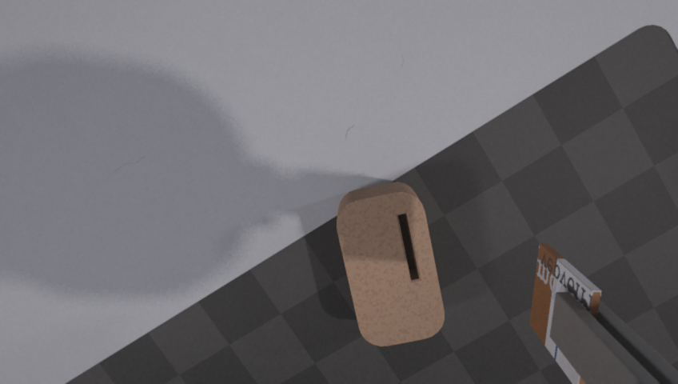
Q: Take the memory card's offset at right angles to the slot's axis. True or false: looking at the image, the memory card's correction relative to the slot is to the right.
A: False

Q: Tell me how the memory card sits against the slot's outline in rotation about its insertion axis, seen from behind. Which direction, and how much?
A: Clockwise, 14 degrees

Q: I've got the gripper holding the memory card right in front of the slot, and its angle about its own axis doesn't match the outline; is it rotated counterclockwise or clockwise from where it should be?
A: It's rotated 14° clockwise from where it should be.

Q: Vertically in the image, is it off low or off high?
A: High

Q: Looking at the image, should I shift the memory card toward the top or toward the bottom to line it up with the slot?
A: Shift it toward the bottom of the image.
